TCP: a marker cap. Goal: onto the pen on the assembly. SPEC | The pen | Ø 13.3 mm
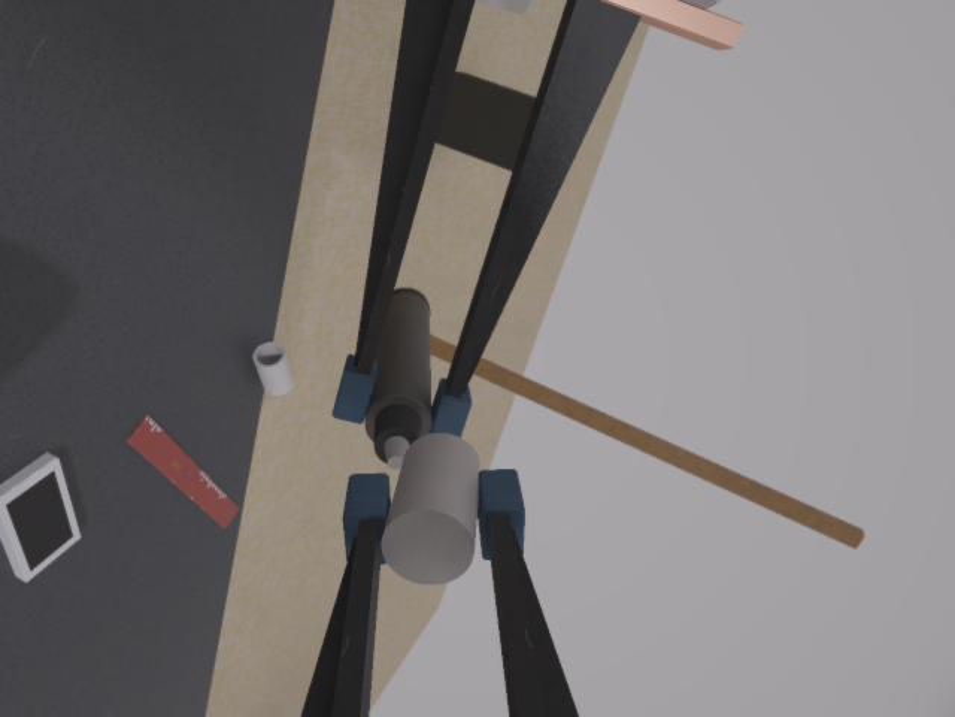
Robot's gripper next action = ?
Tilt the marker cap's rear end 7 degrees to the right, pivoting on its leading end. Move the marker cap 11 mm to the left and 5 mm away from the viewer. Then push it straight on.
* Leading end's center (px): x=441, y=466
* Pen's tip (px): x=395, y=463
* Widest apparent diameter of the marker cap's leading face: 78 px
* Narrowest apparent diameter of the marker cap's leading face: 66 px
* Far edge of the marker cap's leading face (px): x=440, y=498
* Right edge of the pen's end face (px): x=403, y=463
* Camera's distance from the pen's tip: 18.0 cm
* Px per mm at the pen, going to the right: 4.0
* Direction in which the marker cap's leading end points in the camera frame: [0.06, -0.41, 0.91]
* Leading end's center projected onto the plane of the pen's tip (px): x=441, y=446
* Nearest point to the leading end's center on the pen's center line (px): x=394, y=483
